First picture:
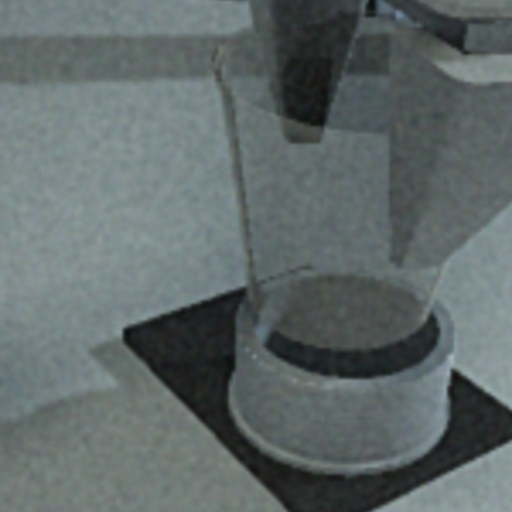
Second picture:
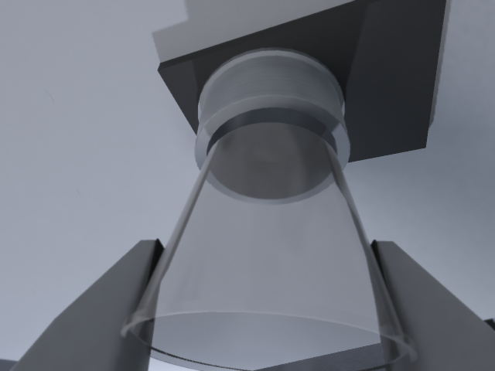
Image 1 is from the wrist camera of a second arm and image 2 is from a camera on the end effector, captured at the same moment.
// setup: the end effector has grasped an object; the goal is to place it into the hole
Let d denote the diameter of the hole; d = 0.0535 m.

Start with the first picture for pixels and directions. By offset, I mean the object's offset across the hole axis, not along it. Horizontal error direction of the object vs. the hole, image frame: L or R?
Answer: L

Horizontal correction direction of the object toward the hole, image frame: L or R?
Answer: R

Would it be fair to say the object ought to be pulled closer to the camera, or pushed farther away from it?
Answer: pushed

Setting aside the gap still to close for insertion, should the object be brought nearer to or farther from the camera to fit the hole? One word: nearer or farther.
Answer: farther

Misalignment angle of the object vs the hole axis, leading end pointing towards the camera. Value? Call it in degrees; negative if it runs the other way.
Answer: -3

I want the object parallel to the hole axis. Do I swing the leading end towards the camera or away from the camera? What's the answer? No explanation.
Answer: towards
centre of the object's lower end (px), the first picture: (338, 293)
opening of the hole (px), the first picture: (345, 322)
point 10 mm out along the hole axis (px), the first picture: (349, 292)
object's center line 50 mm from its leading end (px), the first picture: (360, 120)
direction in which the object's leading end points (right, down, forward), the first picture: [-0.03, 0.72, 0.70]
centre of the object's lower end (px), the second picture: (271, 174)
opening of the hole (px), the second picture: (271, 160)
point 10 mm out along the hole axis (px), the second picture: (271, 179)
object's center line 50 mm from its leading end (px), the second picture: (265, 305)
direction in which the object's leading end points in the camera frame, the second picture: [0.08, -0.77, 0.63]
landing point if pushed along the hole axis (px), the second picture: (270, 155)
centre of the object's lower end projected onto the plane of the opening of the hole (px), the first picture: (335, 324)
